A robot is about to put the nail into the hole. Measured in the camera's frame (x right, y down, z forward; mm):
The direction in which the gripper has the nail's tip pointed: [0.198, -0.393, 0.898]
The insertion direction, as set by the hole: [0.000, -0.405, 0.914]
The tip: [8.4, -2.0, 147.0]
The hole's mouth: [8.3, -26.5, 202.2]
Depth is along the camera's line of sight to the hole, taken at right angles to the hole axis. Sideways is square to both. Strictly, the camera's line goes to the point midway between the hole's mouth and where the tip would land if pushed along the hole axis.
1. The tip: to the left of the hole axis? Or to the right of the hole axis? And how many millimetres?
right, 0.1 mm

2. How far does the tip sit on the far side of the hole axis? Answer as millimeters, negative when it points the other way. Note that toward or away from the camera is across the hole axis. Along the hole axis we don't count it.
+0.1

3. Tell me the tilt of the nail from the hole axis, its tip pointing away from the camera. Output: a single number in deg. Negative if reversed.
+1.9

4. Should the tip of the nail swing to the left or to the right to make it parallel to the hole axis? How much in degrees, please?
left, 11.3°
